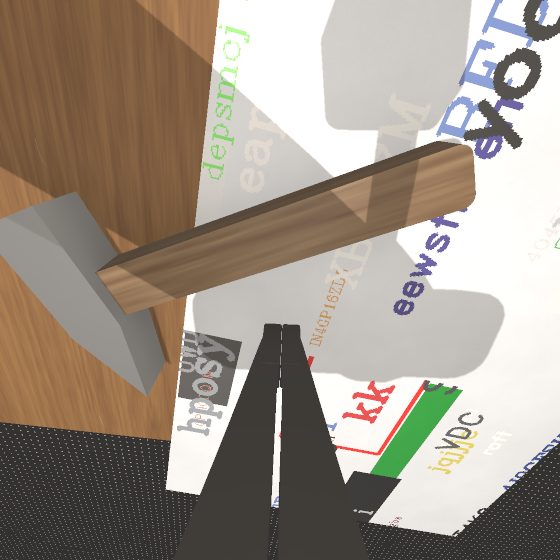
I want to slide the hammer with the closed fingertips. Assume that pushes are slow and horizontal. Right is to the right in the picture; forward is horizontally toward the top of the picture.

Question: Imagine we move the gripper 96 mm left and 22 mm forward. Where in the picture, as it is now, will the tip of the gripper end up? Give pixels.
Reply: (106, 299)

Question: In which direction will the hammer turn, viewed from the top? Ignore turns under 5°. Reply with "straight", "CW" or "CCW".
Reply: straight
